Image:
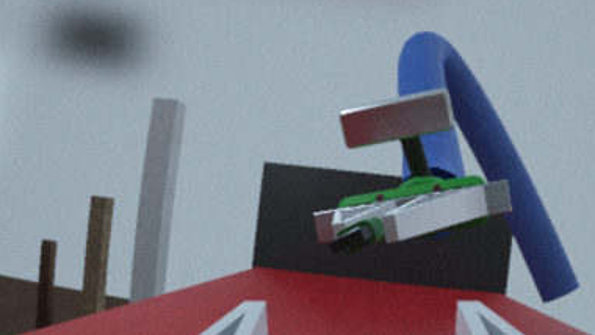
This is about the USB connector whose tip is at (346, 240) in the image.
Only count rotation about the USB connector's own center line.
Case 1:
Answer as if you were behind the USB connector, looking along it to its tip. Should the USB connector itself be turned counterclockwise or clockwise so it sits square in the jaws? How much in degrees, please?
counterclockwise, 16°

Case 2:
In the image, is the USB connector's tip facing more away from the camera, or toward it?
toward

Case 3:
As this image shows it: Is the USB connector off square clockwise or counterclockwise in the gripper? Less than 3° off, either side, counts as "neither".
counterclockwise

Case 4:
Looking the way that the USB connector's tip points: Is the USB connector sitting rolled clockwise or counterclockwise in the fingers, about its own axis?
clockwise
